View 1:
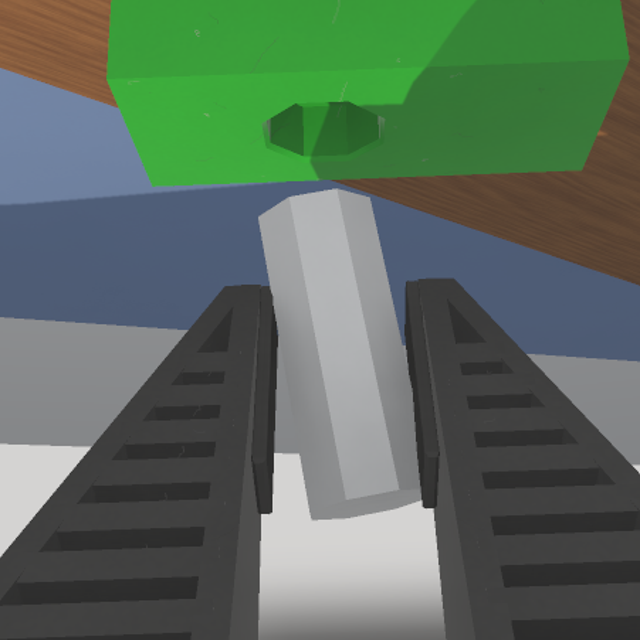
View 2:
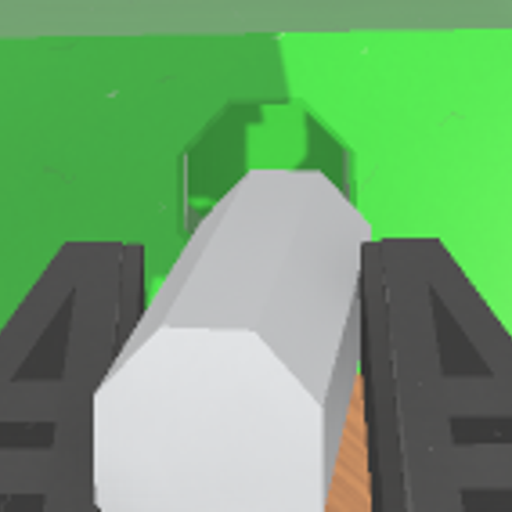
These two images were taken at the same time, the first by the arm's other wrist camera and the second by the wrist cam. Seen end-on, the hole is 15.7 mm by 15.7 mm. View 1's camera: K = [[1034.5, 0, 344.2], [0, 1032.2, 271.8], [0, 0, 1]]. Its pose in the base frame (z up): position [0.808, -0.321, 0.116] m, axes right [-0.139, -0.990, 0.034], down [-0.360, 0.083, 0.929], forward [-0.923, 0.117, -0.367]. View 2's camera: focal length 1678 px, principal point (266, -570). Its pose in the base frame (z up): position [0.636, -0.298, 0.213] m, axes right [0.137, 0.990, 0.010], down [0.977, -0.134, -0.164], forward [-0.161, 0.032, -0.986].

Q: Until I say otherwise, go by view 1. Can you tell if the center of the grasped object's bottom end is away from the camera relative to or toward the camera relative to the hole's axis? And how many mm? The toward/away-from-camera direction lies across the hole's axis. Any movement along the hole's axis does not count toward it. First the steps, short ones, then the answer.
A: View 1: tip at (314, 216), hole at (324, 133)
View 2: tip at (286, 261), hole at (266, 192)
Let g be the gap along the axis, d the offset away from view 1's camera, and s the offset to the right in view 1
s ≈ -1.6 mm
In view 1 it looks 11.0 mm out along the axis: 0.87 g + 0.49 d = 11.0
In view 2 it looks 5.5 mm out along the axis: 0.26 g - 0.96 d - 0.05 s = 5.5
Solving: g = 13.7 mm, d = -1.9 mm
Final answer: toward, 1.9 mm

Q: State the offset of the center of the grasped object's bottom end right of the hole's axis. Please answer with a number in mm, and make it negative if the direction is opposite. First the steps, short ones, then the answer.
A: Tip at (314, 216), hole at (324, 133)
Gap along the axis ≈ 13.7 mm
Pushed straight in, it lands at (312, 127)
Its miss has a component of 11.4 px left
Scale that way ≈ 7.16 px/mm
Offset = 11.4 / 7.16 = 1.6 mm
Final answer: -1.6

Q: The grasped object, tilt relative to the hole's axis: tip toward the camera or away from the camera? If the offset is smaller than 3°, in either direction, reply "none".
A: none

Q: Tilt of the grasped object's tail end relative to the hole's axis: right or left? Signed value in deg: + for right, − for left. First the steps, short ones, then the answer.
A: Tip at (314, 216)
30 mm back along its center line: (357, 433)
If it were straight, that would be at (320, 437)
The difference has a component of 37.1 px right
At about 8.1 px/mm, that's 37.1 / 8.1 = 4.6 mm
Its tail end leans asin(4.6 / 30) = 9° that way, so its tip points left
Final answer: 9

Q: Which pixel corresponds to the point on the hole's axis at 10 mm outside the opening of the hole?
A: (326, 197)

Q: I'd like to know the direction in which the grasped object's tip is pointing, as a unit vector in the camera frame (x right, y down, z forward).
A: [-0.19, -0.91, 0.36]

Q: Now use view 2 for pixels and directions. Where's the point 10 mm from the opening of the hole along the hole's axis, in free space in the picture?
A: (267, 224)

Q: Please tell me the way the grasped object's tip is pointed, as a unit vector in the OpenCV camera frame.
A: [0.14, 0.17, 0.98]

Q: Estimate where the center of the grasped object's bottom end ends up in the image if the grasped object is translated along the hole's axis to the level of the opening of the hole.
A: (283, 214)

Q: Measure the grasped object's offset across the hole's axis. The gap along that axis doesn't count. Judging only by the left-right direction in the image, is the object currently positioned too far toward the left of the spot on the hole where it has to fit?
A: No

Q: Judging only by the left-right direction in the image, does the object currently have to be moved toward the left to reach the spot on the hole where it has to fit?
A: Yes
